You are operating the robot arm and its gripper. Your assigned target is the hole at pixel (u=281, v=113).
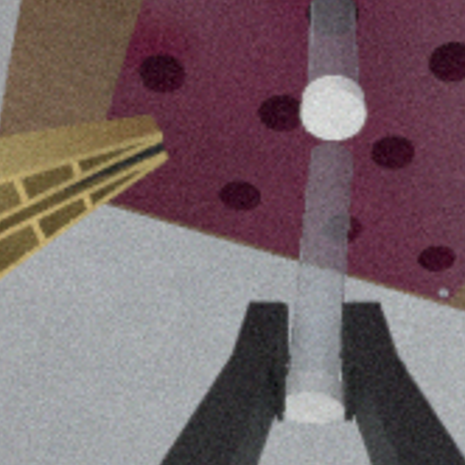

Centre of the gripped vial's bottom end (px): [331, 155]
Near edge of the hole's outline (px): [281, 94]
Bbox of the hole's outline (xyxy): [258, 94, 305, 131]
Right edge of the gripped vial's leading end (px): [349, 157]
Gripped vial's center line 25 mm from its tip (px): [326, 213]
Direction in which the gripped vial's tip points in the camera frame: [0.07, -0.77, 0.63]
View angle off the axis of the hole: 37.2°
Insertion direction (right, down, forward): [0.02, -0.75, 0.66]
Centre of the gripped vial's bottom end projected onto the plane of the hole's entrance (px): [331, 128]

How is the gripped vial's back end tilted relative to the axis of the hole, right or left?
Left

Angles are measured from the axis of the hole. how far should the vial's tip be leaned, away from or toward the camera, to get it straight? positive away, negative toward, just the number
+2.2°

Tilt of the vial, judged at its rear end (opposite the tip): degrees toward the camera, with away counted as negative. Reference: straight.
-2.2°

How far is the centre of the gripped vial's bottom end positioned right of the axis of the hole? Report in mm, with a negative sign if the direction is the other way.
16.4

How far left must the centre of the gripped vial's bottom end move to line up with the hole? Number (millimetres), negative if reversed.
16.4

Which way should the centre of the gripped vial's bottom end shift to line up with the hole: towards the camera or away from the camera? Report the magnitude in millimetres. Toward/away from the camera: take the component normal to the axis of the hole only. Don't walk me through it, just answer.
5.4 mm towards

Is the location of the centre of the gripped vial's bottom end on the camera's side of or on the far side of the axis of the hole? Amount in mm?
5.4 mm to the far side
